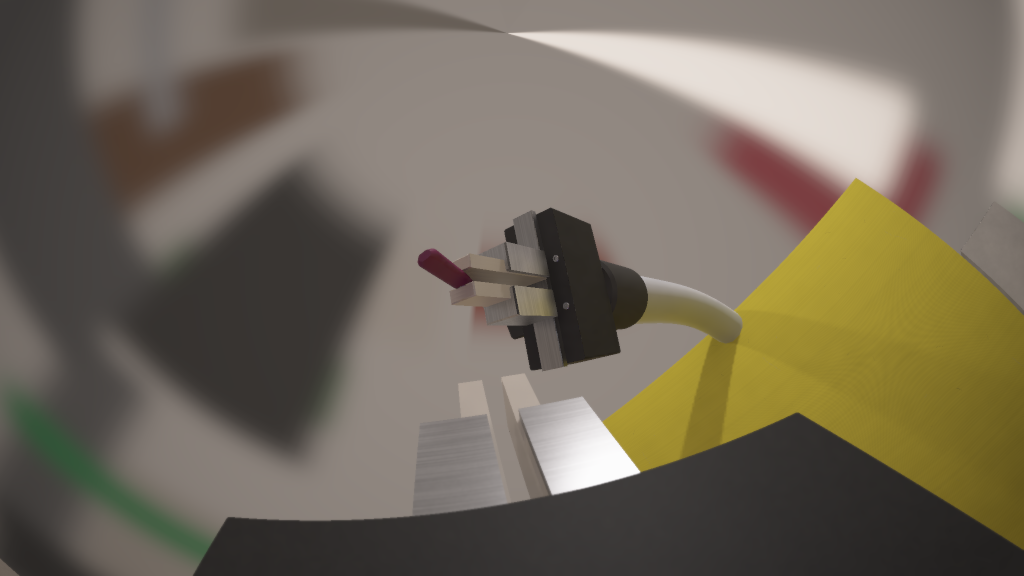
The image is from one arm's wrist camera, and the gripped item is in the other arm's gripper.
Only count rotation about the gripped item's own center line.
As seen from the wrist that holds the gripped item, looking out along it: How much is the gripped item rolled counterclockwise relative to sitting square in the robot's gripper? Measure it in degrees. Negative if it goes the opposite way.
-25.0
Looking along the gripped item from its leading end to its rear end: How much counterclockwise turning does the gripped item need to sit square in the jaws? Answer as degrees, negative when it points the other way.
-25.0
